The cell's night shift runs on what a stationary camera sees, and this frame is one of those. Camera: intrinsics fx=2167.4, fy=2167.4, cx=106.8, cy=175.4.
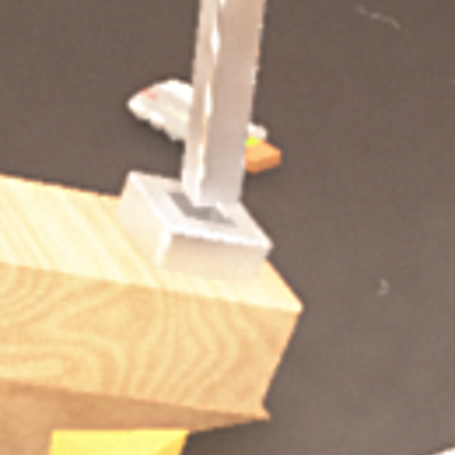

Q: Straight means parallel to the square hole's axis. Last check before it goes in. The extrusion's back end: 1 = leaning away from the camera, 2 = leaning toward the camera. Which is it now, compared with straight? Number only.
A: 2
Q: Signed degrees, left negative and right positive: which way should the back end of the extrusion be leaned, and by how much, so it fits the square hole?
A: +14°
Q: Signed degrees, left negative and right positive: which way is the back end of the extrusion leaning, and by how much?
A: -14°
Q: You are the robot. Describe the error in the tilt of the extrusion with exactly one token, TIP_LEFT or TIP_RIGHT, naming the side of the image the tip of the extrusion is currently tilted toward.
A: TIP_RIGHT
